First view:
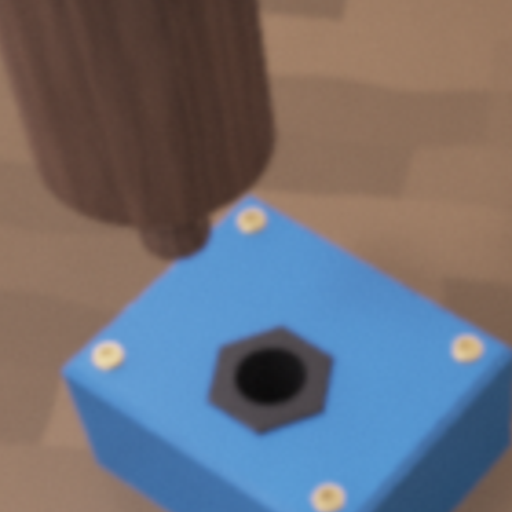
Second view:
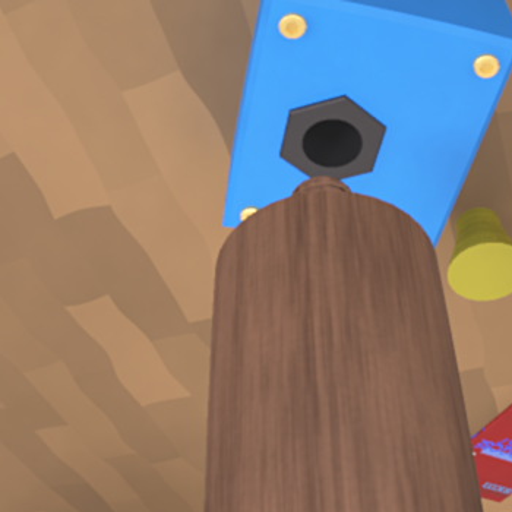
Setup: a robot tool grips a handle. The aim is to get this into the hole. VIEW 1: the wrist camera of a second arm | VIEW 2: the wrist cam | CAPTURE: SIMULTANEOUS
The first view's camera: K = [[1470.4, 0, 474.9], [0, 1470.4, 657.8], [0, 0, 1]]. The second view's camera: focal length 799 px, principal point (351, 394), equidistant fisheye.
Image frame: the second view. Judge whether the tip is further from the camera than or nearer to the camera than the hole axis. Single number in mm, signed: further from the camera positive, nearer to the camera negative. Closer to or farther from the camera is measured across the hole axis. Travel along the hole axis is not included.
-9.6
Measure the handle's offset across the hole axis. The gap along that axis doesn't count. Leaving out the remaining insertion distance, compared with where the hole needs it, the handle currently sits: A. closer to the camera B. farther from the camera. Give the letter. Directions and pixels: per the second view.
A
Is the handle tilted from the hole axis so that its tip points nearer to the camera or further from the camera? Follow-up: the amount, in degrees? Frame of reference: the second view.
0°
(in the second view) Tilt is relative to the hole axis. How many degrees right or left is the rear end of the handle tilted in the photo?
2° right.
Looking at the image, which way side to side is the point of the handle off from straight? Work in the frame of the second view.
Left
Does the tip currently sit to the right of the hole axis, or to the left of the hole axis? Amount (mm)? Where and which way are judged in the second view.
2.0 mm left
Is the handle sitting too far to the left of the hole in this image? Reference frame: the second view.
Yes
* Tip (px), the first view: (176, 236)
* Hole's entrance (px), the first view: (270, 376)
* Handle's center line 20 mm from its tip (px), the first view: (150, 119)
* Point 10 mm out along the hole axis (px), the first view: (262, 334)
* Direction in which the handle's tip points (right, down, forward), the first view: [-0.02, 0.48, 0.88]
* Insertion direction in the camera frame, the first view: [-0.01, 0.45, 0.89]
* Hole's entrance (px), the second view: (332, 143)
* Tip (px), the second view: (321, 200)
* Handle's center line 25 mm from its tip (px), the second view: (329, 321)
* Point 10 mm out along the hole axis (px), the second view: (333, 176)
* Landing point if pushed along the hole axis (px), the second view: (320, 100)
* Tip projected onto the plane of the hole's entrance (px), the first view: (208, 365)
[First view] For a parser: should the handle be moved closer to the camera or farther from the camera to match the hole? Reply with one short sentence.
It should be moved closer to the camera.
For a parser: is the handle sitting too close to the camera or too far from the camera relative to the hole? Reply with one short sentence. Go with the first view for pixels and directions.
It is too far from the camera.
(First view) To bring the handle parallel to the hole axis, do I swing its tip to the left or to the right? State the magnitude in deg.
1° right
